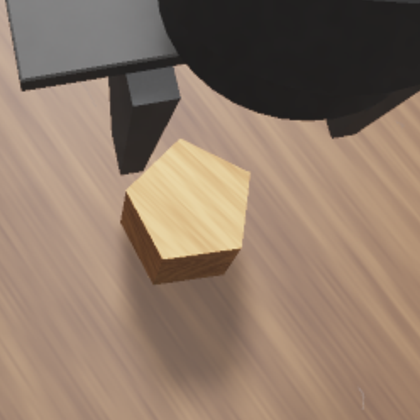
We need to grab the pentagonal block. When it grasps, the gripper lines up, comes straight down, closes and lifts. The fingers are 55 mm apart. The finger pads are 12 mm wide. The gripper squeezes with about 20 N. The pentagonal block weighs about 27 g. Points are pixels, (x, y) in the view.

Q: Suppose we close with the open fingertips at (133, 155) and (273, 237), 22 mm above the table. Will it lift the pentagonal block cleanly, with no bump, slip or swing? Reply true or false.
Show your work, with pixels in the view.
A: Way in: clear.
The fingers overlap it by 19 mm from their tips.
Width at the pads: 35 mm
Once gripped, the pads press on it about 20° from head-on.
Weight: about 27 g
Center of mass: (185, 217), 9 mm horizontally from the middle of where it's gripped
The pads can hold that.
Answer: true
